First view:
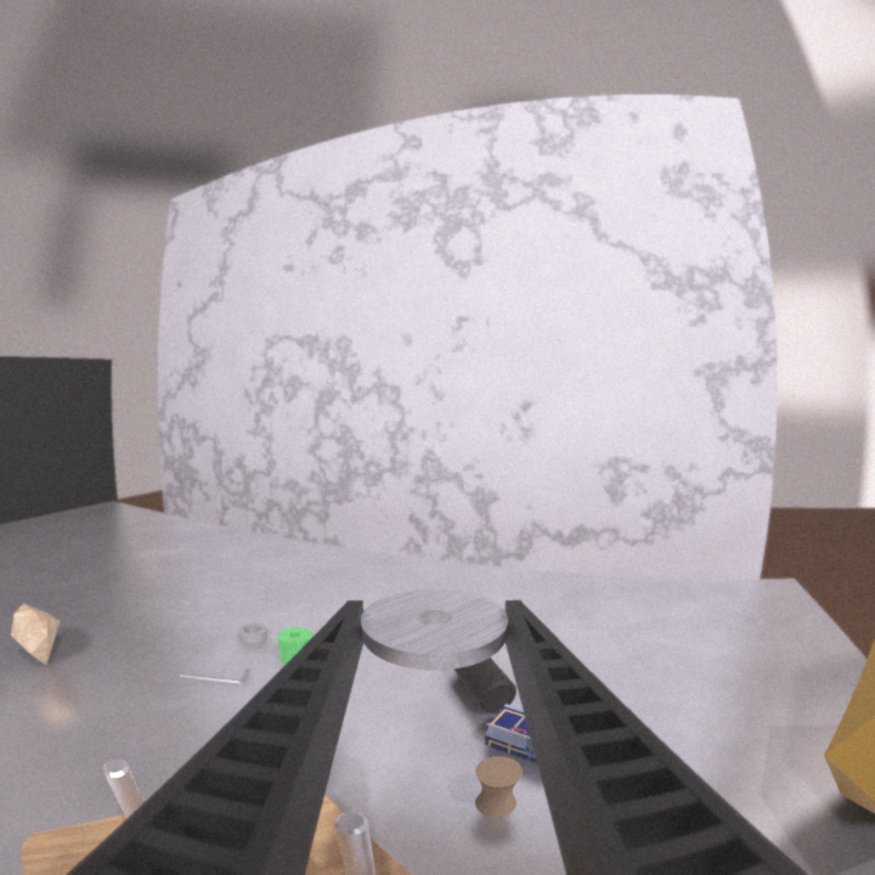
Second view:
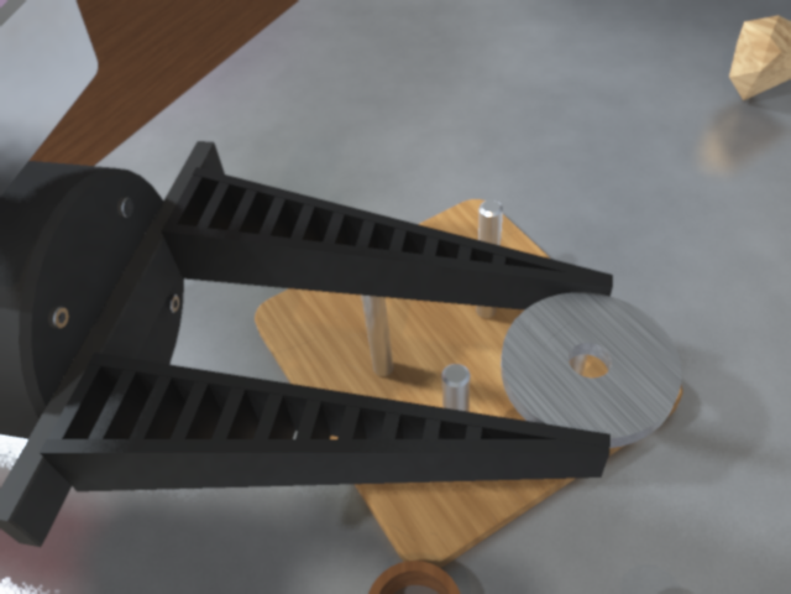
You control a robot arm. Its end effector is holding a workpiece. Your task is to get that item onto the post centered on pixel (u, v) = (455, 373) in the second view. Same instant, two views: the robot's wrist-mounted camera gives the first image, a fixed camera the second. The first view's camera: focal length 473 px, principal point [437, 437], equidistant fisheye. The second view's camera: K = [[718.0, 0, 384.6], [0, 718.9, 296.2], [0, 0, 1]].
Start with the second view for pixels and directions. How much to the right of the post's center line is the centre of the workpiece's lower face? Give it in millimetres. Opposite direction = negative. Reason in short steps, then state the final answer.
Leading end at [587, 371], post at [455, 373]
Gap along the axis ≈ 39.6 mm
Pushed straight on, it lands at [566, 453]
Its miss has a component of 118.0 px right
Scale that way ≈ 3.67 px/mm
Offset = 118.0 / 3.67 = 32.2 mm
Final answer: 32.2
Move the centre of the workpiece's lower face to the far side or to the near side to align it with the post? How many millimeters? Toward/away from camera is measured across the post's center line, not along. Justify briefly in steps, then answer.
The second view: leading end at [587, 371], post at [455, 373]
The first view: leading end at [434, 632], post at [351, 820]
Let g be the gap along the axis, d the offset away from the second view's camera, and s the offset to the right in the second view
s ≈ 32.1 mm
In the second view it looks 0.6 mm out along the axis: 0.54 g + 0.83 d - 0.12 s = 0.6
In the first view it looks 27.8 mm across the axis (right is positive): -0.97 d + 0.24 s = 27.8
Solving: g = 40.1 mm, d = -20.7 mm
Final answer: 20.7 mm to the far side
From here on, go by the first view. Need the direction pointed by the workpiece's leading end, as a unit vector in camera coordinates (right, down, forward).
[0.00, 1.00, 0.08]
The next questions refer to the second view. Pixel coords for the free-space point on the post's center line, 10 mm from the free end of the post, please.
[455, 353]
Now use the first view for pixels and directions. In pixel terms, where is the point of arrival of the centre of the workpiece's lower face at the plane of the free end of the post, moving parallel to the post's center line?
[434, 743]
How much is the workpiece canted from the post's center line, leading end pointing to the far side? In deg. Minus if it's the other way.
0
